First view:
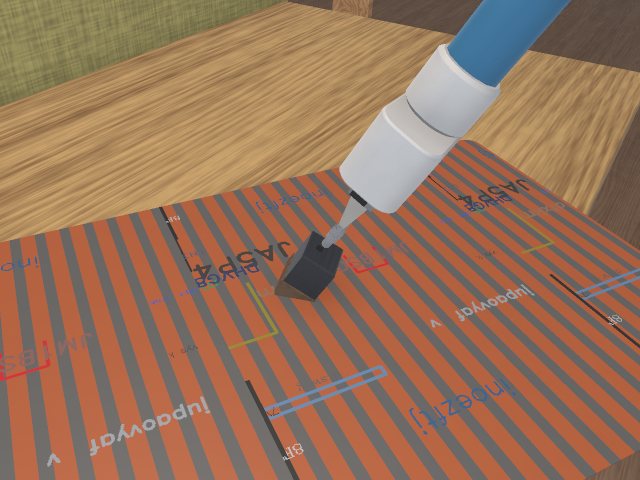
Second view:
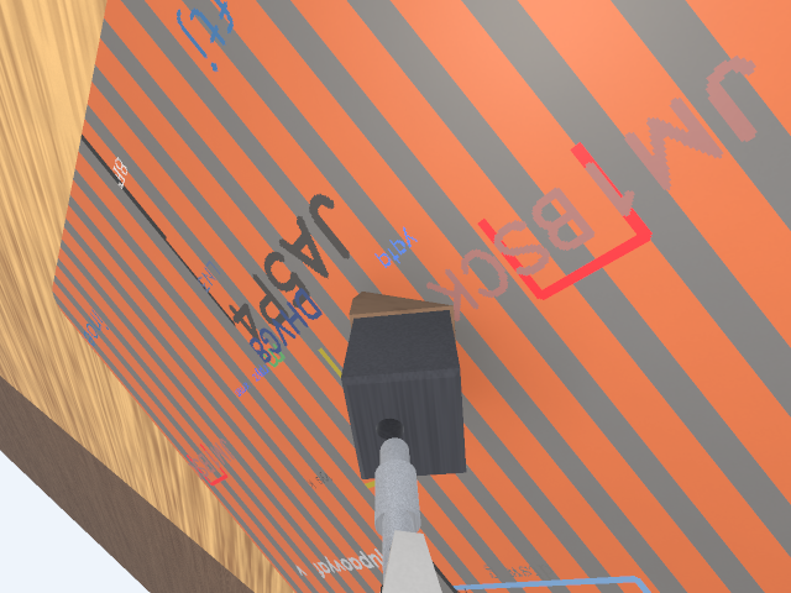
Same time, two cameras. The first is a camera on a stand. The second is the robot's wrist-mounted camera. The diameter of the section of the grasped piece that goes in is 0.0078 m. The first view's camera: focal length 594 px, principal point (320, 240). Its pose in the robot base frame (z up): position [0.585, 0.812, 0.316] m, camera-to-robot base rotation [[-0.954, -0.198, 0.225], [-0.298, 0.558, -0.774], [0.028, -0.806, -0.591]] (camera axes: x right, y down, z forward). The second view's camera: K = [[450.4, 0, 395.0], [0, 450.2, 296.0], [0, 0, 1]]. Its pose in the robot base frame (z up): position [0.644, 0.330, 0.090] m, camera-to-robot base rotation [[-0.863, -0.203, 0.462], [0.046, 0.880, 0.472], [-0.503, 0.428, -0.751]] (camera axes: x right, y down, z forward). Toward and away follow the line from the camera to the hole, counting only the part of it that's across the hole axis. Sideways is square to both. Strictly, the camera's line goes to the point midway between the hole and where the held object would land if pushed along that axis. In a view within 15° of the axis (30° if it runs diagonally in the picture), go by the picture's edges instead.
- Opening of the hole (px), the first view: (319, 248)
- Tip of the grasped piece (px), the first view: (324, 245)
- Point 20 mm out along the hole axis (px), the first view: (331, 233)
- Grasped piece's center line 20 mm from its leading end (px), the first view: (338, 231)
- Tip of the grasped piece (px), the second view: (394, 446)
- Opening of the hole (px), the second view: (390, 429)
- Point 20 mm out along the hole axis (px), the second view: (387, 486)
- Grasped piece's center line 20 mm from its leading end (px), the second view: (397, 511)
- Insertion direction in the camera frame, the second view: [0.02, -0.44, 0.90]
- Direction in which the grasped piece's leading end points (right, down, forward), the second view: [-0.03, -0.46, 0.89]
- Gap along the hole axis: 0.6 cm
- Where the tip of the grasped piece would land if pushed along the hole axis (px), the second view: (395, 430)
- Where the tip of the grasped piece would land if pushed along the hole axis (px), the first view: (321, 249)
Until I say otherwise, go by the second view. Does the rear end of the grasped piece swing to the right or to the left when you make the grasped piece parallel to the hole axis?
Left
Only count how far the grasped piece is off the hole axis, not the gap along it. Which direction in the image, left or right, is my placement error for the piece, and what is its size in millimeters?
Right, 1 mm
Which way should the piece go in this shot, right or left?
It should go left.
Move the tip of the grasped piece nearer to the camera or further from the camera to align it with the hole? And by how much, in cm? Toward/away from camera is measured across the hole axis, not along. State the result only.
0.0 cm
